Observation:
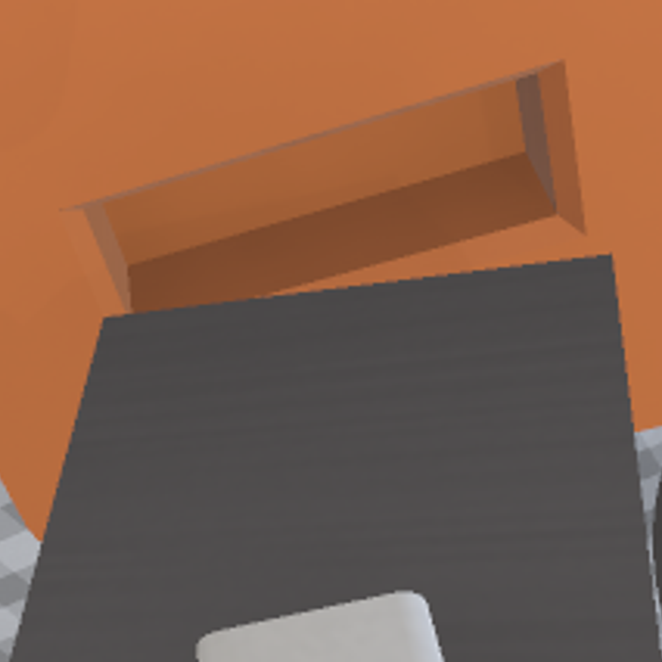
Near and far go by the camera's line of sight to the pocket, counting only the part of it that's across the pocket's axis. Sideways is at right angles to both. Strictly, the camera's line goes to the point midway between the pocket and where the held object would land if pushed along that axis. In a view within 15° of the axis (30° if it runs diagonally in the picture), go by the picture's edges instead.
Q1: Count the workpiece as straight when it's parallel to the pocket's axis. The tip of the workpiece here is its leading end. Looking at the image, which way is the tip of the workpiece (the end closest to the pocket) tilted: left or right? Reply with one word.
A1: right

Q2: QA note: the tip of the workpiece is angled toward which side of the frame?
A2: Right

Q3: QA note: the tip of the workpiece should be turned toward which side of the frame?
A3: Left
